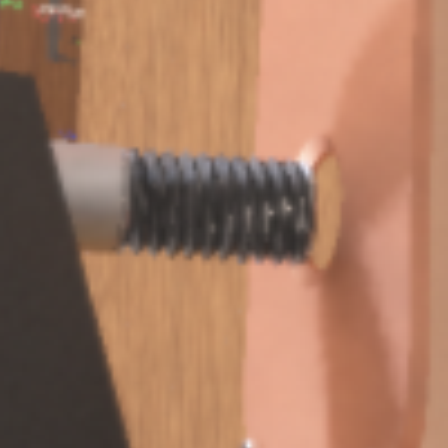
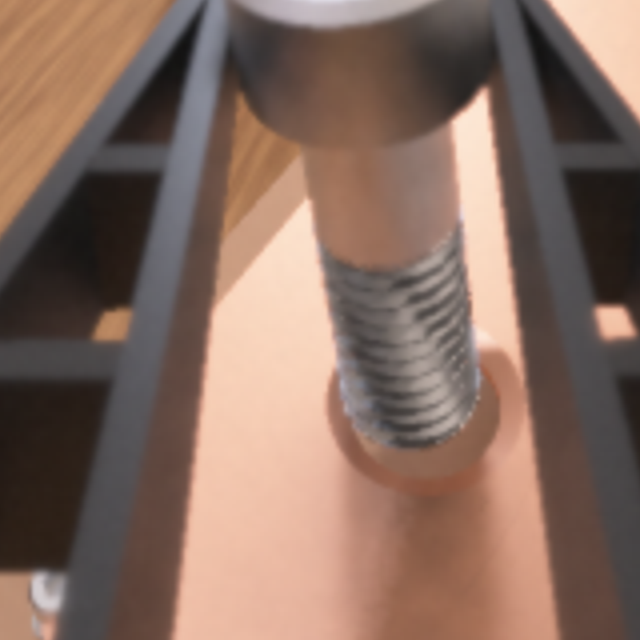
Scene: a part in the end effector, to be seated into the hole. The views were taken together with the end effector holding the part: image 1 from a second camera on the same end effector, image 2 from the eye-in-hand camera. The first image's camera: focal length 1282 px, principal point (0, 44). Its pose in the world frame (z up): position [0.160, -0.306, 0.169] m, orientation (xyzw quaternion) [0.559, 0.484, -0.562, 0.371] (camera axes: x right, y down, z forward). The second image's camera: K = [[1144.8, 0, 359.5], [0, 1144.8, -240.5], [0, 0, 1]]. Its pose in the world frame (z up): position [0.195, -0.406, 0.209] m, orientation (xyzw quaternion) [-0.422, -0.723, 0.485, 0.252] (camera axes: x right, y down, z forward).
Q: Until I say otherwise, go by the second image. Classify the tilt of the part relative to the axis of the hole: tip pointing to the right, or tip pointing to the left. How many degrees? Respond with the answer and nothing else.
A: Right, 4°
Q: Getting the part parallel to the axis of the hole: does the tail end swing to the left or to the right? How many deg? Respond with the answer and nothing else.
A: Right, 4°
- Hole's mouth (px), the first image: (312, 210)
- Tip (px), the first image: (303, 213)
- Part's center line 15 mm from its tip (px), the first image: (168, 203)
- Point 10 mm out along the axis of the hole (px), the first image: (222, 199)
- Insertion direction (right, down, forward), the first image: [0.99, 0.13, 0.09]
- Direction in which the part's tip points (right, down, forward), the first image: [1.00, 0.08, 0.05]
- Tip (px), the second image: (411, 390)
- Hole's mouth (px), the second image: (425, 397)
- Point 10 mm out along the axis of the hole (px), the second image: (422, 312)
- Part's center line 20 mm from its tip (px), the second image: (387, 213)
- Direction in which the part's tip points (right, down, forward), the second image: [0.11, 0.91, 0.40]
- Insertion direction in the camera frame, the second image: [0.05, 0.91, 0.40]
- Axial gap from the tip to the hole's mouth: 0.5 mm
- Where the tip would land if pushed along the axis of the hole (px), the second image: (411, 394)
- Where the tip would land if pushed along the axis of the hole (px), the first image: (308, 214)
